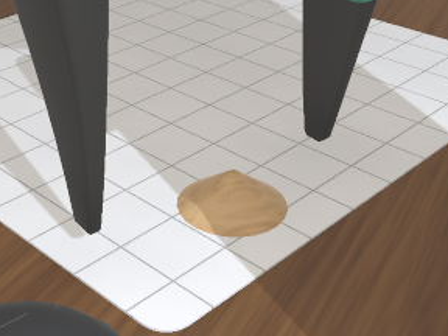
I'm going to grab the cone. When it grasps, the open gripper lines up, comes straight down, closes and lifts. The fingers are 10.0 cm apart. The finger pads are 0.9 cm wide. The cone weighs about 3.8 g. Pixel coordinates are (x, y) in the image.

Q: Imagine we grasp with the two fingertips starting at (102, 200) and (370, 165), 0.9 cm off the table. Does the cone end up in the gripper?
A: No.
